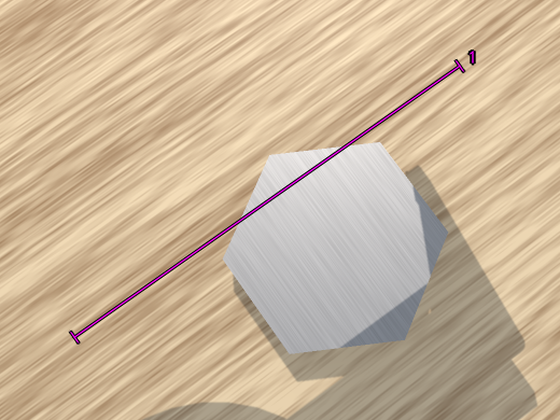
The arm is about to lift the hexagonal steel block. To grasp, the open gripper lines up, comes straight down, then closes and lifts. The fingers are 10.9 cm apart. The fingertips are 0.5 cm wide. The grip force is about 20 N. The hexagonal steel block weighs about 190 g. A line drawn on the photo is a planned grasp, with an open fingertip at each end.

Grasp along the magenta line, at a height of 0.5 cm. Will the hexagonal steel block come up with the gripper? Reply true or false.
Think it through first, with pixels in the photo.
Open fingertips: [74, 337] and [459, 66]
Way in: clear.
The fingers overlap it by 1.0 cm from their tips.
They meet a corner or a slope.
That's too steep for friction to hold.
Answer: false
